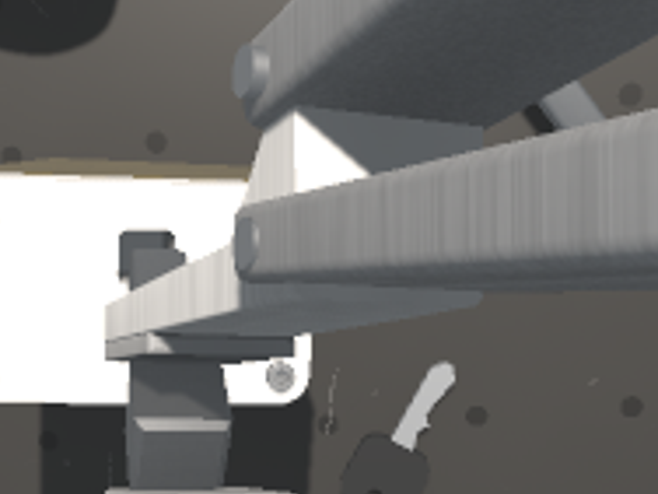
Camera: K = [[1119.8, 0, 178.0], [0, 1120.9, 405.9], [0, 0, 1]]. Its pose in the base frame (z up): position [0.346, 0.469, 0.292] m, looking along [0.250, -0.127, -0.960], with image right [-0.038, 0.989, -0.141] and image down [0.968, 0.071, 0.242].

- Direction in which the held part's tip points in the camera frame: [-0.09, -0.65, 0.76]
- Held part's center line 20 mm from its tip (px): (166, 350)

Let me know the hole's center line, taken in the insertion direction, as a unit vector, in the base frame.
[0.00, -0.27, -0.96]
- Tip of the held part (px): (156, 272)

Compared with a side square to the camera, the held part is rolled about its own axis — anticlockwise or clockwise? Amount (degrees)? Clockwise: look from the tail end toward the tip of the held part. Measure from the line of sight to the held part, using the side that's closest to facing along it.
10° clockwise

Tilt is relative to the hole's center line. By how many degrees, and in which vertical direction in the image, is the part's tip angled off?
26° up

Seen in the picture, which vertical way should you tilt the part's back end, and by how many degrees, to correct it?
Up, 26°

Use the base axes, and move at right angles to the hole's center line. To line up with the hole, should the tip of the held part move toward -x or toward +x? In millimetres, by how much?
0.2 mm -x

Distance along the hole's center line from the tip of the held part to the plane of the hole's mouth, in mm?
Hard to tell from nearly end-on: roughly 6 to 26 mm. A side view would help.
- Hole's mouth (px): (146, 257)
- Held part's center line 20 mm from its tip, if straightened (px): (172, 292)

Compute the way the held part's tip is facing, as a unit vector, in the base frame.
[-0.44, -0.23, -0.87]
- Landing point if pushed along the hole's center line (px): (146, 258)

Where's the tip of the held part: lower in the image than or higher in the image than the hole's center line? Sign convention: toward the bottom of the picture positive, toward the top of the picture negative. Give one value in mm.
0.2
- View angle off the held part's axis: 34°
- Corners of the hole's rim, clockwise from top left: (119, 228), (175, 230), (173, 286), (117, 285)
